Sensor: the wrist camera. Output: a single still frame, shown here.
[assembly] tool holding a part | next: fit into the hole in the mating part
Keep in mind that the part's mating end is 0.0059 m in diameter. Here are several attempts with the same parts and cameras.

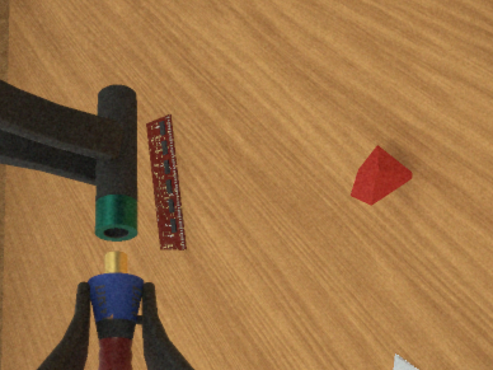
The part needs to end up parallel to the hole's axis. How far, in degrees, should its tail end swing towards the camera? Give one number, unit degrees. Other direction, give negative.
0
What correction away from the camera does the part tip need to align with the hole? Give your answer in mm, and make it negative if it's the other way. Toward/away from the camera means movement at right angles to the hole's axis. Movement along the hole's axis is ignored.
0.0
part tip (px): (116, 255)

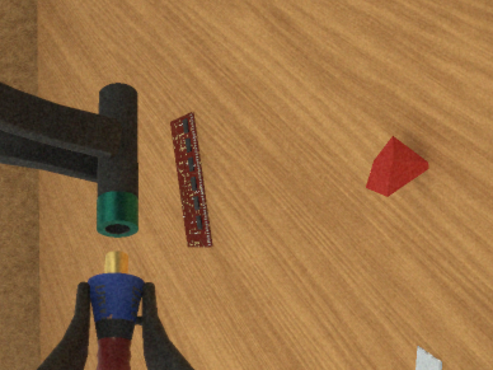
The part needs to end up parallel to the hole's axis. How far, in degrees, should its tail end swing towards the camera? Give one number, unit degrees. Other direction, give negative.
0
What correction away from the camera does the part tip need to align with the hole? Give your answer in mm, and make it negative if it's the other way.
2.2
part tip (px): (116, 255)
